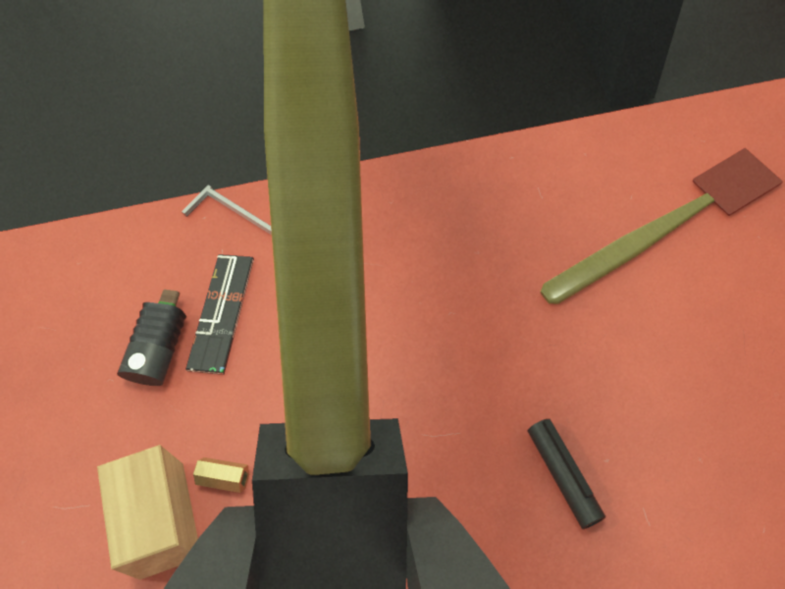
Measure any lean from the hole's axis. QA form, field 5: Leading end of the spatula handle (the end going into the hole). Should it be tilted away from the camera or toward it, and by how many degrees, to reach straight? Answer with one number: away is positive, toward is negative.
5°

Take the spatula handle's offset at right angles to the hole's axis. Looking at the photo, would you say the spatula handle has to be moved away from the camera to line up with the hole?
Yes

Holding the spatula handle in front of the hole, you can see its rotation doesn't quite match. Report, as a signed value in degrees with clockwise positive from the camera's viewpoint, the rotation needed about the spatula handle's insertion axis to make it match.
+3 degrees
